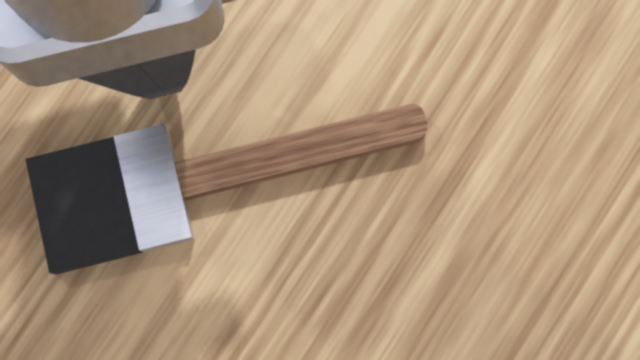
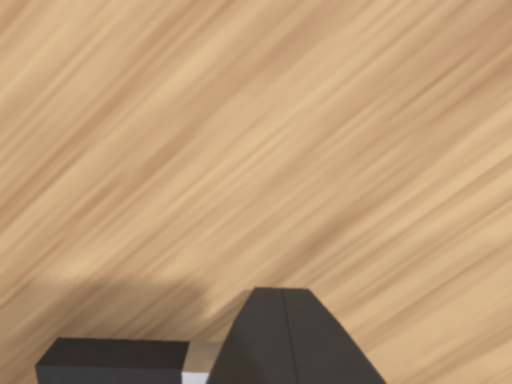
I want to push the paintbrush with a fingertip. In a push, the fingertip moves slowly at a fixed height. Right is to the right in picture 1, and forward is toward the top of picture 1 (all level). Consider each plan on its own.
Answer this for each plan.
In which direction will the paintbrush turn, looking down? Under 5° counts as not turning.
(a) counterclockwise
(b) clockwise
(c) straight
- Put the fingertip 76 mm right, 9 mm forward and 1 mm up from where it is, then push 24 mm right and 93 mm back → b
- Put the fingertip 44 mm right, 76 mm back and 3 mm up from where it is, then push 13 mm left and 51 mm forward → a
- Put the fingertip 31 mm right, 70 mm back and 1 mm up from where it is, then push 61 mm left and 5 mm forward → b
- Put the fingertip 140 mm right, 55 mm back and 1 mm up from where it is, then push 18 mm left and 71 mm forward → a
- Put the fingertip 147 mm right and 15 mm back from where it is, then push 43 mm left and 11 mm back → c
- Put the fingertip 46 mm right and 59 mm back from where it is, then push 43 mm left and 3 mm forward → c
